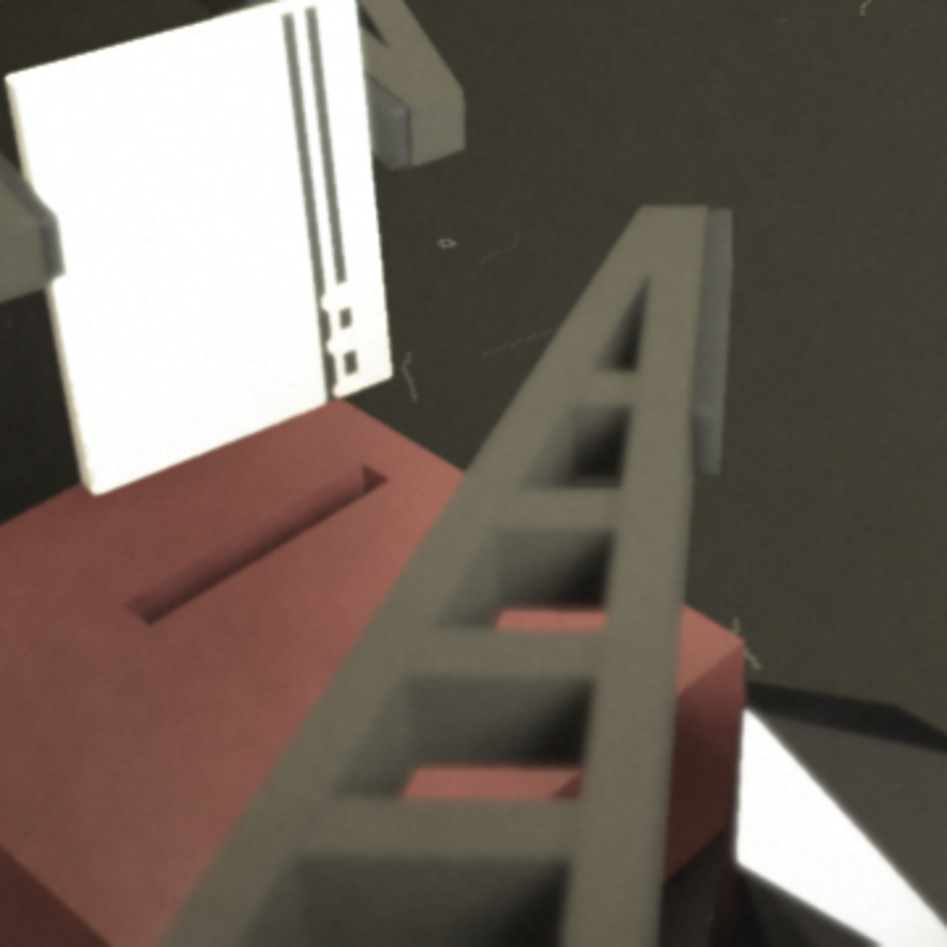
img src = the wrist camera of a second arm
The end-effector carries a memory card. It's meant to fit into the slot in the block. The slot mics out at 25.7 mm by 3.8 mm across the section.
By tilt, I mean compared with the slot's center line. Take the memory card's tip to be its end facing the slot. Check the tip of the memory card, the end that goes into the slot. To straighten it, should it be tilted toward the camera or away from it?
Away from it

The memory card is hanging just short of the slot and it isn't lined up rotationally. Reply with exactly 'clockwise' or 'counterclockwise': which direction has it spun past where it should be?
clockwise

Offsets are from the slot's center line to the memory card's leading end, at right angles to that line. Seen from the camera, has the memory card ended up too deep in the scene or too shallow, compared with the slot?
Too shallow

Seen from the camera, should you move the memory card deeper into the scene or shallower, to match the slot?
Deeper

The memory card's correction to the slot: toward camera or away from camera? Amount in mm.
Away from camera, 15.3 mm.
